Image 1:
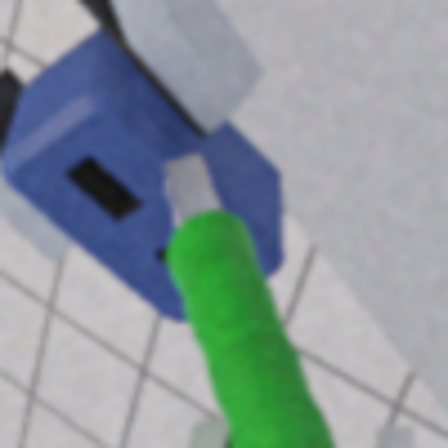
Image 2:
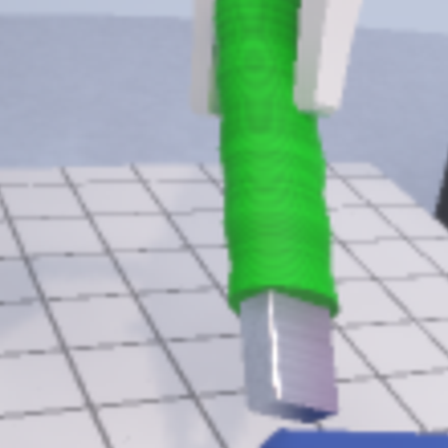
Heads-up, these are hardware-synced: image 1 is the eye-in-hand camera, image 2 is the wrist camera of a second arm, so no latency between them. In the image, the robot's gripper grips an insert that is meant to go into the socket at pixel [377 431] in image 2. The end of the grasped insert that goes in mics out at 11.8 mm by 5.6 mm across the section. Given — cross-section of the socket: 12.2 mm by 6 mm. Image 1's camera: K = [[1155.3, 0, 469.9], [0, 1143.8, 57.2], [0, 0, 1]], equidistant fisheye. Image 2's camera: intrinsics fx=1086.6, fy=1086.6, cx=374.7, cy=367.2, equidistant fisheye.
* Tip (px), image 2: (294, 412)
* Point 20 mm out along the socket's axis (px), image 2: (382, 265)
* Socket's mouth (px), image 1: (103, 189)
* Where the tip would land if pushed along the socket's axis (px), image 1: (186, 178)
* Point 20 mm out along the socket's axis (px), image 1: (89, 279)
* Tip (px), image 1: (186, 186)
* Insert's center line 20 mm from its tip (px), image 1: (221, 283)
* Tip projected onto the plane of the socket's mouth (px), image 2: (293, 428)
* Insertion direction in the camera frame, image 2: [-0.03, 1.00, -0.06]

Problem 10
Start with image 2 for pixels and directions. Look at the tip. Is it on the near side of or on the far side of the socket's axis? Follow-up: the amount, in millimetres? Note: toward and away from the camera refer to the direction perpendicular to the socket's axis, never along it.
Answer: 8 mm to the far side
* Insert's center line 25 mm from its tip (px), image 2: (278, 233)

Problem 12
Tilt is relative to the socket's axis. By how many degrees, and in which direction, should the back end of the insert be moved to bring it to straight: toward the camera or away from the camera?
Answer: 15°, toward the camera

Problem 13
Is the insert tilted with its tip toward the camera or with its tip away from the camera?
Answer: It's tilted 15° with its tip toward the camera.

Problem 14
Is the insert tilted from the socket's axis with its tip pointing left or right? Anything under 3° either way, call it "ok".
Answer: Right

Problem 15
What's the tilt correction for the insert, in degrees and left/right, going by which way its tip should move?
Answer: 7° left

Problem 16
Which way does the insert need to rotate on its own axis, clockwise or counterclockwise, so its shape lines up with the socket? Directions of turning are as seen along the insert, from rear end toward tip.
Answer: Counterclockwise
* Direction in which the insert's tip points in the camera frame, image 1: [-0.40, -0.57, 0.71]
